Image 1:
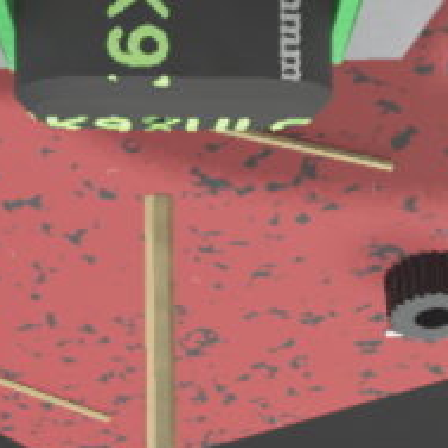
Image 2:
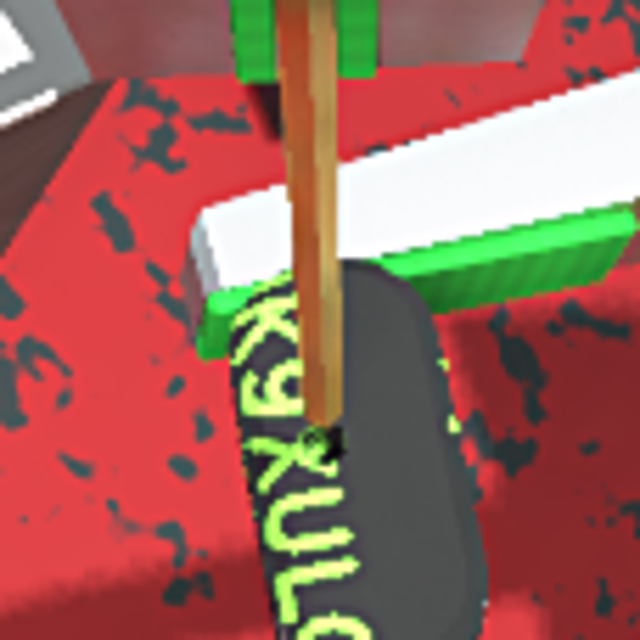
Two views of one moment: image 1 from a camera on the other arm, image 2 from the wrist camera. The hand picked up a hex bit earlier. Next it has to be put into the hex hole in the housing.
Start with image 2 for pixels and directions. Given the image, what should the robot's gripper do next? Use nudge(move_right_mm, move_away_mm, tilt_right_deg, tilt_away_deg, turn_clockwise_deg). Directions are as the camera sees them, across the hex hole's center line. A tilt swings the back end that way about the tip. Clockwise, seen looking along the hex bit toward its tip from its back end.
nudge(-0.1, 0.2, 0, 0, 0)
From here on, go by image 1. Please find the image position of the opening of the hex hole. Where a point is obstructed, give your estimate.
(156, 120)
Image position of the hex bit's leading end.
(159, 195)
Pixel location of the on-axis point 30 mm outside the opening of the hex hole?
(159, 397)
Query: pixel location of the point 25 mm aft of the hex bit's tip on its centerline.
(161, 427)
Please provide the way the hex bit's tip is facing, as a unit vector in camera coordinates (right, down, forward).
[-0.01, -1.00, 0.04]
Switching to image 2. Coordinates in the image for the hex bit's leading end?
(322, 408)
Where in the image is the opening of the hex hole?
(323, 443)
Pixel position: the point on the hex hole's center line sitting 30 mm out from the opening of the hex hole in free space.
(316, 286)
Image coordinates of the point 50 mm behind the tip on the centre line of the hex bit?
(307, 77)
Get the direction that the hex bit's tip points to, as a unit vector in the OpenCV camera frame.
[0.02, 0.17, 0.98]
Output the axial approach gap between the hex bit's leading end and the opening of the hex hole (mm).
8 mm
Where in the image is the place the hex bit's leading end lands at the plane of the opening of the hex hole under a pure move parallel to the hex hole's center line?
(324, 445)
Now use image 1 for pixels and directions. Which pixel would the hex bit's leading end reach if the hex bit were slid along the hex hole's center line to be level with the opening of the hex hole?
(158, 120)
